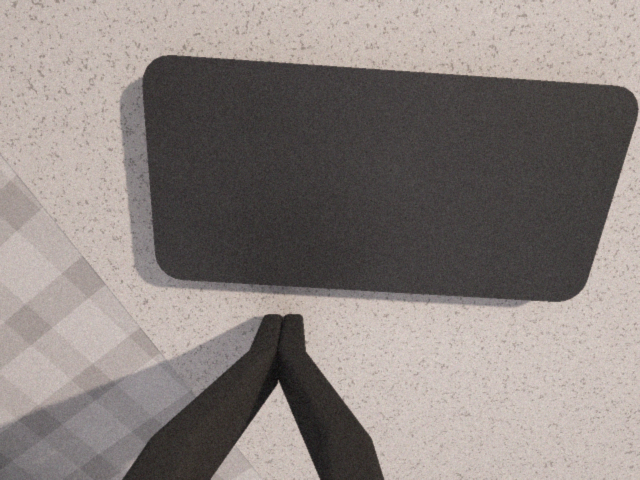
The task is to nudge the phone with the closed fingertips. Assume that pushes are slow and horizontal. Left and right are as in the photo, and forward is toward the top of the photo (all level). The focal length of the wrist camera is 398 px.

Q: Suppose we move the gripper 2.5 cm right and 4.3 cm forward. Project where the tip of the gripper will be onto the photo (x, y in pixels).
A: [350, 229]

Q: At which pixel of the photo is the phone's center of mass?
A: [380, 188]

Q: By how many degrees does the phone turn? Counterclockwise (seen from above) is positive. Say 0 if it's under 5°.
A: 0
